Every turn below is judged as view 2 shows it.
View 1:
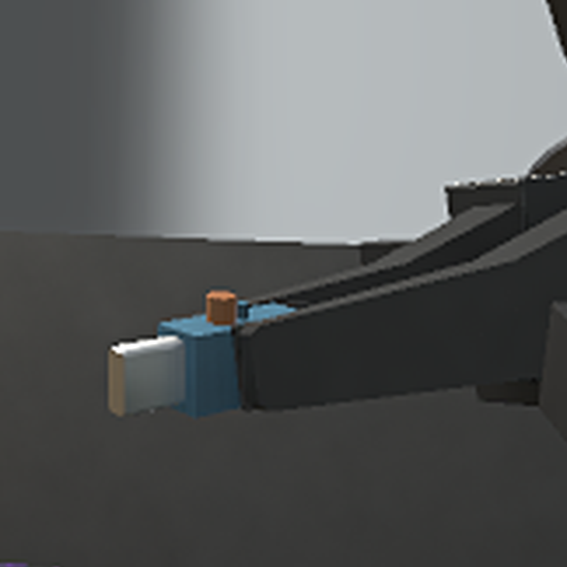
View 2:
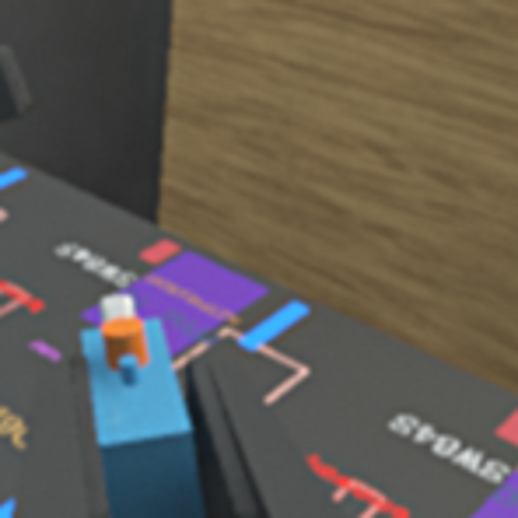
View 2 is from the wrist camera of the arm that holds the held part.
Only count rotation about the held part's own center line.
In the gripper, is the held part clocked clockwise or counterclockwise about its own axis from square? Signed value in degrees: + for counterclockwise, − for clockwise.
11
